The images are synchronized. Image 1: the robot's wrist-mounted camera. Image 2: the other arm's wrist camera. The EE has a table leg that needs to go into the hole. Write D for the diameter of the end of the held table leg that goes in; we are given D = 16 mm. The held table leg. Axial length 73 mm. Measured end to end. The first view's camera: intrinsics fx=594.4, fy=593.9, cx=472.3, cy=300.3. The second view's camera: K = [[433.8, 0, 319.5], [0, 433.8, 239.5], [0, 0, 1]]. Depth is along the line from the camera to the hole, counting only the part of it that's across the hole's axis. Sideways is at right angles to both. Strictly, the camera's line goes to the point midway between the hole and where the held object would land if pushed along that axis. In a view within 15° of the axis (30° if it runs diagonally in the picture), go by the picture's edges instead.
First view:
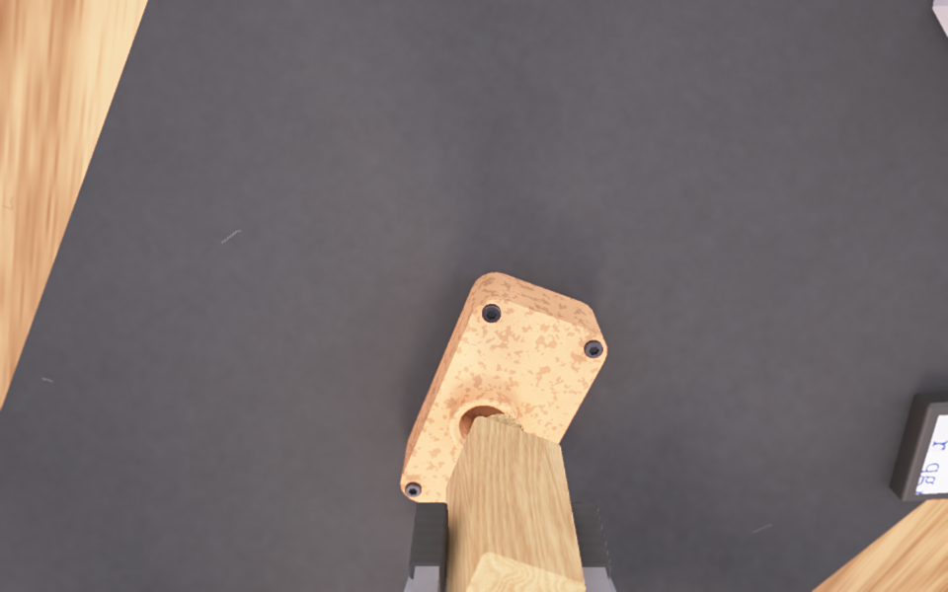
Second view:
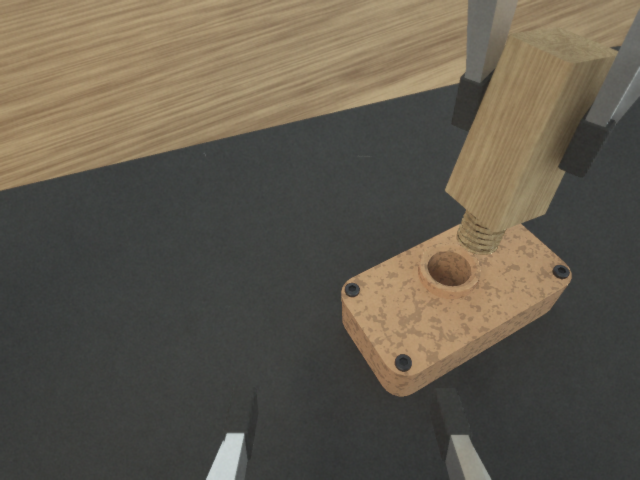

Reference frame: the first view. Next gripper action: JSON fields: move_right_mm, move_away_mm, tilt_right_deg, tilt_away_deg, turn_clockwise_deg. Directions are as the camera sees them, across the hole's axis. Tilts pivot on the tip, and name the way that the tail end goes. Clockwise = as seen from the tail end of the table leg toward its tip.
{"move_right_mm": -4.9, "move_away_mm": 6.8, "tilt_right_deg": -1, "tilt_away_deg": 11, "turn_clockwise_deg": 0}
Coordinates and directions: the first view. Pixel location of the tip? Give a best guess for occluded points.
[499, 436]
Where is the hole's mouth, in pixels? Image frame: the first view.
[484, 429]
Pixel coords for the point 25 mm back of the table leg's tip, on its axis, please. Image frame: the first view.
[503, 479]
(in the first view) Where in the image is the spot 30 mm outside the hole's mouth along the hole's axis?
[484, 493]
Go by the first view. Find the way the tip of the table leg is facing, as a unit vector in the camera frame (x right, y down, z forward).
[0.00, -0.24, 0.97]
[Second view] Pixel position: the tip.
[476, 241]
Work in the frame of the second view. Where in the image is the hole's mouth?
[450, 265]
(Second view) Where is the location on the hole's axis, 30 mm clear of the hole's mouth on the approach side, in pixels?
[465, 216]
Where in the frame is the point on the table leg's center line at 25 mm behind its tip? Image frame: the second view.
[499, 188]
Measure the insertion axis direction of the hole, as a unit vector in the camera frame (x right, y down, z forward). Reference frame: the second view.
[0.06, 0.62, 0.78]
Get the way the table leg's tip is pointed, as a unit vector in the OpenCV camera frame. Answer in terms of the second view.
[-0.07, 0.72, 0.69]
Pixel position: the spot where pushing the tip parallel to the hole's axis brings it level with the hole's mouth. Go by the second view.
[469, 260]
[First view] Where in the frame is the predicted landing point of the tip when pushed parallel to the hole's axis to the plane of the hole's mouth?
[498, 412]
